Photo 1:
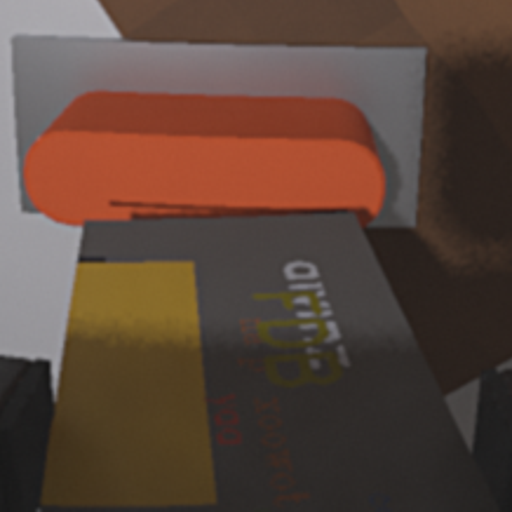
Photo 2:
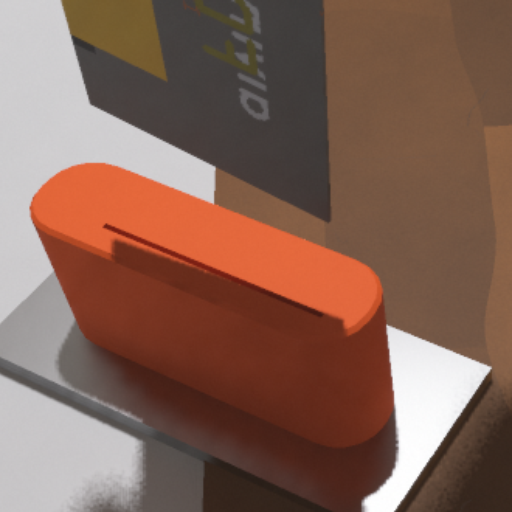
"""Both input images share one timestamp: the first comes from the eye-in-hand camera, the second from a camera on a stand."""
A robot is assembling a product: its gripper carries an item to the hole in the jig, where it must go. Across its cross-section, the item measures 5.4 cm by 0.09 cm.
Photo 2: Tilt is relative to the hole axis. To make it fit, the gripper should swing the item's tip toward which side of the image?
Right

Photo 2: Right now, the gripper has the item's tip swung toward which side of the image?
Left

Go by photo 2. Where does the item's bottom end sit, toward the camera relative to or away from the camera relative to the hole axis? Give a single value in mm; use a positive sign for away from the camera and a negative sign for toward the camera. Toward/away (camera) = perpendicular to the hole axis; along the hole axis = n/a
+5.0

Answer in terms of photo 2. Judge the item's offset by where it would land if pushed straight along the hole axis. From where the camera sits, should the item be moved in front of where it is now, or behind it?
in front

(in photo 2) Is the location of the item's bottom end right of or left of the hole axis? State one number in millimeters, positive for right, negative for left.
+5.2

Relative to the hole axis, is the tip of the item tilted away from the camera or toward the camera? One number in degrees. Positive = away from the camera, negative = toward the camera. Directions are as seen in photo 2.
+8

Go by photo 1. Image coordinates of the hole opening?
(227, 208)

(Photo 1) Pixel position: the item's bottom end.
(220, 219)

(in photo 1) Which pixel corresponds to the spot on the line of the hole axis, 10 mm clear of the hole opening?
(224, 226)

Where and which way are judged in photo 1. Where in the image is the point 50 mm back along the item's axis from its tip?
(244, 371)

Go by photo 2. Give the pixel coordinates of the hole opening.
(209, 268)

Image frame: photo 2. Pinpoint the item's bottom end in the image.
(208, 162)

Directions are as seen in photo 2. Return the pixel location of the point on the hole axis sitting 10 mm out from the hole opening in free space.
(199, 232)

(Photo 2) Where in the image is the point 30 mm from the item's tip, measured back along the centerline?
(187, 37)

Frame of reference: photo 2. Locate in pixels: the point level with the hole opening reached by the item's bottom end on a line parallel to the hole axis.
(230, 246)

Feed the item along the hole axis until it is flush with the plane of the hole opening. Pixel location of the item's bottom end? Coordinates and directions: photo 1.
(227, 179)
